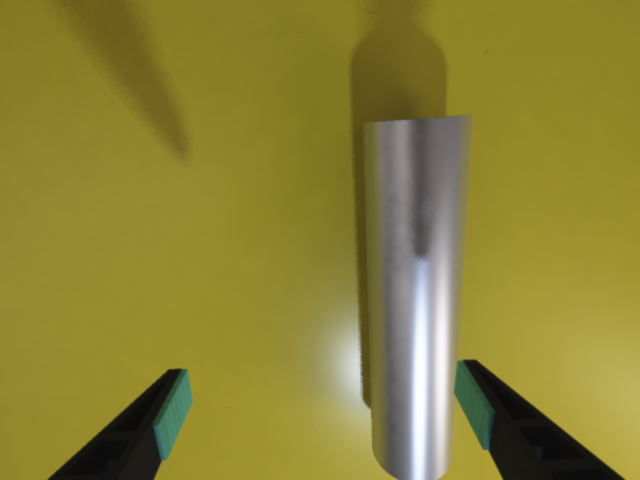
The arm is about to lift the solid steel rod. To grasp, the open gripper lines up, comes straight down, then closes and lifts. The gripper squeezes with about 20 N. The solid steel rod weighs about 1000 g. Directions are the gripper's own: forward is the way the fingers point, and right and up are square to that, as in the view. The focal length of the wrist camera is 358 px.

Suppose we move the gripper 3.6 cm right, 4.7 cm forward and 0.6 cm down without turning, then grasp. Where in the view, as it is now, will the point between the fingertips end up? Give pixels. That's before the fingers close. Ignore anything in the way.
[415, 307]

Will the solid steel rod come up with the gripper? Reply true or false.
true

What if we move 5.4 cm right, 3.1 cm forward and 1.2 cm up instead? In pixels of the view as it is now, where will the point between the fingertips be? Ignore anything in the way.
[484, 280]
